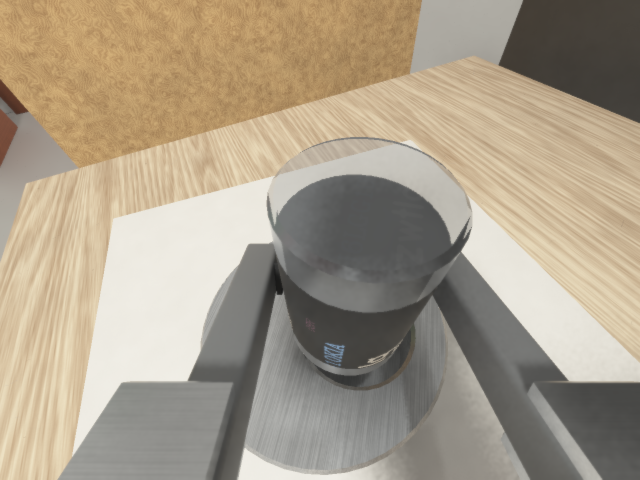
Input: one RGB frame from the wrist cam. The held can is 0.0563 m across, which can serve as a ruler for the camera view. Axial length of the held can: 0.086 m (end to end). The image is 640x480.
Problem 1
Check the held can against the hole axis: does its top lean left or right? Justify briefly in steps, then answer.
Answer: Bottom at (345, 317)
50 mm back along its center line: (355, 263)
If it were straight, that would be at (346, 262)
The difference has a component of 8.8 px right
At about 2.67 px/mm, that's 8.8 / 2.67 = 3.3 mm
Its top leans asin(3.3 / 50) = 4° that way, so its bottom points left
So: right
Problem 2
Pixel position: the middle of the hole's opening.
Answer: (355, 326)
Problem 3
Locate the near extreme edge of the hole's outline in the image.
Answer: (353, 385)
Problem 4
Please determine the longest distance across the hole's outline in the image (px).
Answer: 111
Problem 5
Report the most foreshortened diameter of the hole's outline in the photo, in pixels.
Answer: 104
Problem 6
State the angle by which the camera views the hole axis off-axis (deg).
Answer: 22
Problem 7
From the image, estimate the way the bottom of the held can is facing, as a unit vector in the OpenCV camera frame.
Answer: [0.00, 0.62, 0.78]
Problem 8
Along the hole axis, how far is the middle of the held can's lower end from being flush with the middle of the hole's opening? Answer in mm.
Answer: 12.2 mm
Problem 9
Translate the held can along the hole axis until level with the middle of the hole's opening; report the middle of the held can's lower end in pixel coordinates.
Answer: (345, 326)
